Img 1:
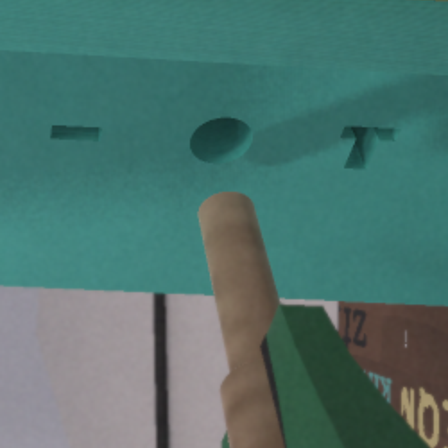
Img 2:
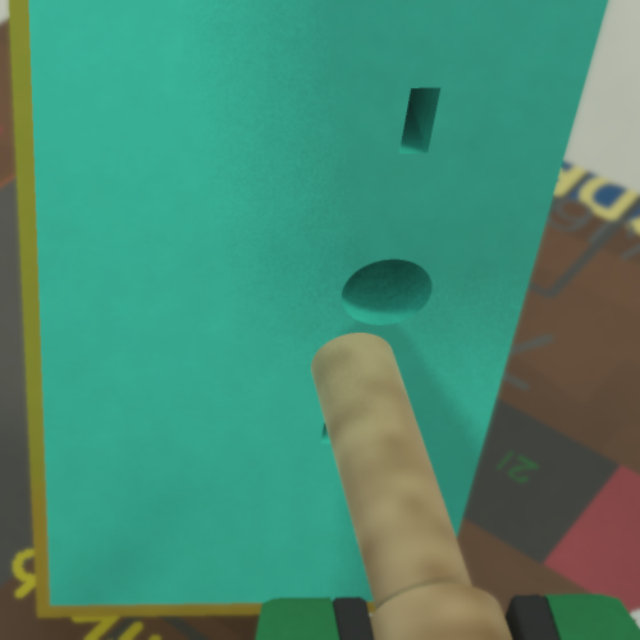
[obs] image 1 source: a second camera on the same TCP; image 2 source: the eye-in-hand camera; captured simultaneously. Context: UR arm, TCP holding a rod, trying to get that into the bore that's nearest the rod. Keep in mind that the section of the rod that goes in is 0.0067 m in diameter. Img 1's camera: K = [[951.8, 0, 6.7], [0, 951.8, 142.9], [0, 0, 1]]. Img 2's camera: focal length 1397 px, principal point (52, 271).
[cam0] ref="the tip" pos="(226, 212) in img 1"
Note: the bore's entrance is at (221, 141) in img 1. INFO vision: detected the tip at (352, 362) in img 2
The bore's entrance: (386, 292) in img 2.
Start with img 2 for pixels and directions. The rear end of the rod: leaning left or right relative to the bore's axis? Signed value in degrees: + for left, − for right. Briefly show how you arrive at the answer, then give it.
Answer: Tip at (352, 362)
20 mm back along its center line: (412, 562)
If it were straight, that would be at (397, 566)
The difference has a component of 15.6 px right
At about 14.49 px/mm, that's 15.6 / 14.49 = 1.1 mm
Its rear end leans asin(1.1 / 20) = 3° that way, so its tip points left
So: -3
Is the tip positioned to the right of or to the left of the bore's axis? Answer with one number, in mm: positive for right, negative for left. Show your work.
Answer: Tip at (352, 362), bore at (386, 292)
Gap along the axis ≈ 8.1 mm
Pushed straight in, it lands at (336, 295)
Its miss has a component of 48.9 px left
Scale that way ≈ 11.97 px/mm
Offset = 48.9 / 11.97 = 4.1 mm
So: -4.1
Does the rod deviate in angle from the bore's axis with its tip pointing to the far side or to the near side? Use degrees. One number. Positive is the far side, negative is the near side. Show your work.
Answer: If it were straight, the rod would be seen about 47° from end-on
It's seen about 47° from end-on
Its rear end leans 47 - 47 = 0°
So: 0
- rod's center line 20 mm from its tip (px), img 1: (257, 344)
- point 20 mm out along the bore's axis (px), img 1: (252, 265)
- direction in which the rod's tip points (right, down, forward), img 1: [0.02, -0.63, 0.78]
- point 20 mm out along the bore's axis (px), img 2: (434, 475)
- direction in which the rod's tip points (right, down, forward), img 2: [-0.05, -0.65, 0.76]
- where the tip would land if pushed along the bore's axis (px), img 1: (215, 165)
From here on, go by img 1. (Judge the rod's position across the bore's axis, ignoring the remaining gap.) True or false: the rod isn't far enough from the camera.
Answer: False
